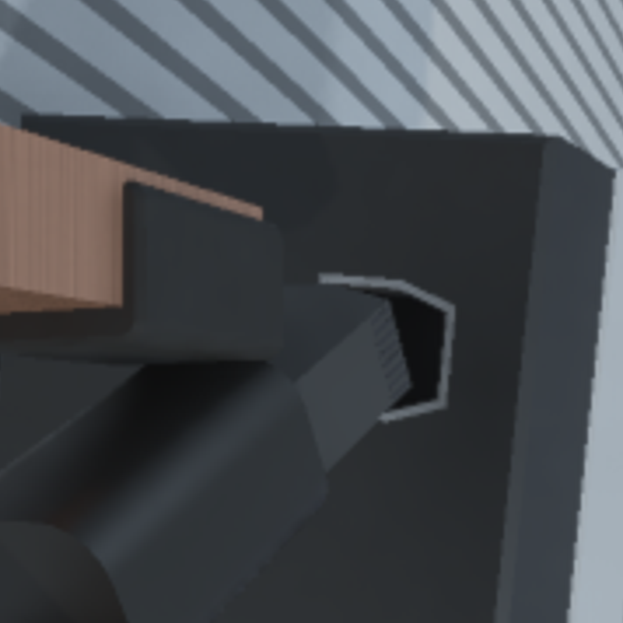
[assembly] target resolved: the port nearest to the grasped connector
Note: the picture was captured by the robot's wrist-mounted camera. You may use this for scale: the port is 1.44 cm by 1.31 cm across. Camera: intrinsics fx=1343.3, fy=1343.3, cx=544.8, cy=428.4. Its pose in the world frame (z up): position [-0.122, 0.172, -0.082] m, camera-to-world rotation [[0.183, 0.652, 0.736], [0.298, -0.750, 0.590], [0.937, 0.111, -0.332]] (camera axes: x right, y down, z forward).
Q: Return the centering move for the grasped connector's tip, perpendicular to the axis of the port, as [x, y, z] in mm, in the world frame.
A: [0.0, 0.0, -2.9]
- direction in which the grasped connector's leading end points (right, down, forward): [0.36, -0.48, 0.80]
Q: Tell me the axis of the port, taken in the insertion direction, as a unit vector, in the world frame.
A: [0.75, 0.66, 0.00]
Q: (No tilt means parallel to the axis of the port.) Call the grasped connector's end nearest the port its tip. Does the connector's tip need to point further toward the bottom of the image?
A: Yes
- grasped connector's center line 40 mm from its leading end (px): [63, 586]
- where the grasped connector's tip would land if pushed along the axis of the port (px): [405, 352]
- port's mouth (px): [380, 349]
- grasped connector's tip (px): [338, 344]
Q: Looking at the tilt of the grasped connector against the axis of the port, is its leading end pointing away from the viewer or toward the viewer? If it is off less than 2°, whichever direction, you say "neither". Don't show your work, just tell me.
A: neither
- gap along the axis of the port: 14.7 mm
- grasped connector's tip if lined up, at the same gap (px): [311, 341]
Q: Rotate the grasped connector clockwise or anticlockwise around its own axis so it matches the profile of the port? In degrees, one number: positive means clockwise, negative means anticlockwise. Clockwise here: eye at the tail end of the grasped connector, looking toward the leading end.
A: 7
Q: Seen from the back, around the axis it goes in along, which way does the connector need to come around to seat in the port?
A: Clockwise
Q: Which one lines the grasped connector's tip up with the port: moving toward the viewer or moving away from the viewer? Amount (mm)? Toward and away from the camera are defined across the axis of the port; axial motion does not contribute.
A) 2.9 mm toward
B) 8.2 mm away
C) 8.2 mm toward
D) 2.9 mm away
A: D
